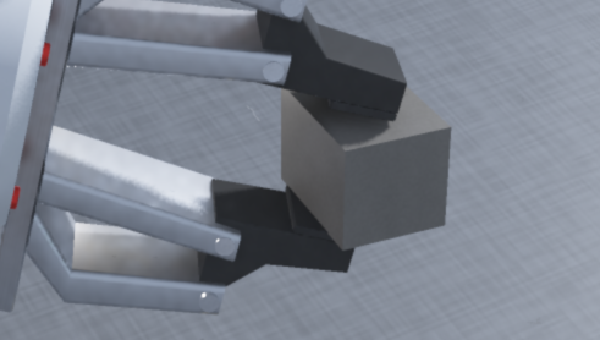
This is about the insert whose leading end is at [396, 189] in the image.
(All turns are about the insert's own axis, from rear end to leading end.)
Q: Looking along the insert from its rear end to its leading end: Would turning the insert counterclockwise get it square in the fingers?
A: Yes
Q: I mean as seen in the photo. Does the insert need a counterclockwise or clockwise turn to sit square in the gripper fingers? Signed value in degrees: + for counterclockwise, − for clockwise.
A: -16
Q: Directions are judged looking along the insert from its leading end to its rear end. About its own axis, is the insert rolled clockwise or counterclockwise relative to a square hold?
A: Counterclockwise
